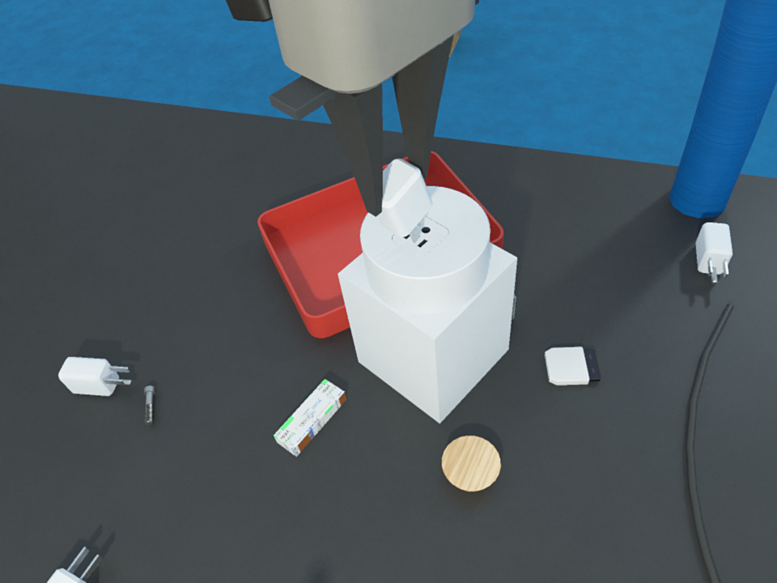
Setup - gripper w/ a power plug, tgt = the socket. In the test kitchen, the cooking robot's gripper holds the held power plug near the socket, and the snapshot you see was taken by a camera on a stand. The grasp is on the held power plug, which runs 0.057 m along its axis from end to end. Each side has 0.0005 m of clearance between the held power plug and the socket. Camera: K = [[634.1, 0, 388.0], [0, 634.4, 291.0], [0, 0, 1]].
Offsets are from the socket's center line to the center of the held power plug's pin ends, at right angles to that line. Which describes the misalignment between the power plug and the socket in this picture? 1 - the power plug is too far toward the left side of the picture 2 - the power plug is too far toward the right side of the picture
1

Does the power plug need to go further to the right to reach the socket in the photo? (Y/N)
Y

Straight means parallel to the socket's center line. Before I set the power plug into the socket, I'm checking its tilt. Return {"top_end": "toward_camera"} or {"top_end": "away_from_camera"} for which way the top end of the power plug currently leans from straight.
{"top_end": "toward_camera"}

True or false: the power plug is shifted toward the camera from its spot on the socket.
True

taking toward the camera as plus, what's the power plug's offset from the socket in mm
+4 mm

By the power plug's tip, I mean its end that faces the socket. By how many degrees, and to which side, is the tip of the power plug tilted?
11° to the right
